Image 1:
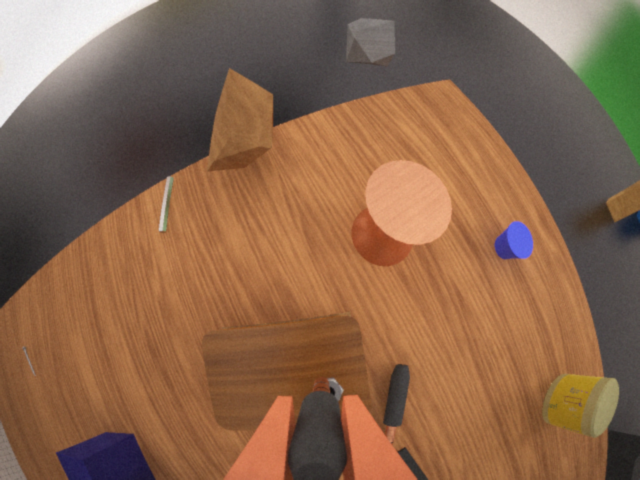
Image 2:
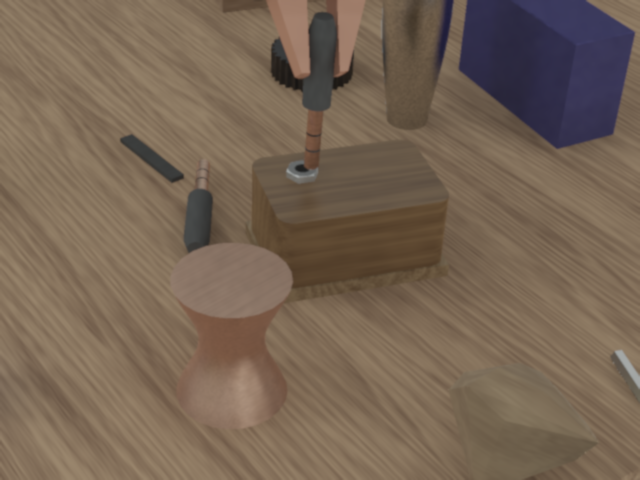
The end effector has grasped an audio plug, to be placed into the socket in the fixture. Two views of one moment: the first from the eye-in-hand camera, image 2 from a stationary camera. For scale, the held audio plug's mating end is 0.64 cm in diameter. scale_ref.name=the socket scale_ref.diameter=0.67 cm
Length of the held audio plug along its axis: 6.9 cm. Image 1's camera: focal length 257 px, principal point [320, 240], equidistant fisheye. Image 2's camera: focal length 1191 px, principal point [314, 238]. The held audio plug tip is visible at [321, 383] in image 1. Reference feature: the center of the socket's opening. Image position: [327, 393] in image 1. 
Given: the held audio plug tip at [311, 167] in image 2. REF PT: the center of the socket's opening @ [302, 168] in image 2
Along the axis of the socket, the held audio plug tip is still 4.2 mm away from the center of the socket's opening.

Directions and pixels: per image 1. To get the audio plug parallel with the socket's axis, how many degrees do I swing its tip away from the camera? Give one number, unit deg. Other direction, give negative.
0
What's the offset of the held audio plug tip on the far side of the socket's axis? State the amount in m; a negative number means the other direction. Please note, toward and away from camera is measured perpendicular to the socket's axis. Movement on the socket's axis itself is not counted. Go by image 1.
-0.0061
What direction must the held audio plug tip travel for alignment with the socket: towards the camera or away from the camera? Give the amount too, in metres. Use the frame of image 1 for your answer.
0.0061 m away
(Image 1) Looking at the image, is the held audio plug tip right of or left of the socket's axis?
Left
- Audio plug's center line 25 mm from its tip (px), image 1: [320, 402]
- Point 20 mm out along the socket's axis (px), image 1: [330, 408]
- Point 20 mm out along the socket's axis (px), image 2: [303, 127]
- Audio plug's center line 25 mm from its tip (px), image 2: [315, 115]
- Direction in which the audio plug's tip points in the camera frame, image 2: [-0.07, 0.81, 0.58]
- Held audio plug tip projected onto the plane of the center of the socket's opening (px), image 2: [310, 175]
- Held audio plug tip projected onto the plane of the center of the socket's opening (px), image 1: [321, 380]
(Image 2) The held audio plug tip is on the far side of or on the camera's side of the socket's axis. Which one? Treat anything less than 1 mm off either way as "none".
Camera's side
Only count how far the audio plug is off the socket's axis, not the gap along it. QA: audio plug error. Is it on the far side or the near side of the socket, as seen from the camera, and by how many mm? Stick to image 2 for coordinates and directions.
Near side, 5.3 mm
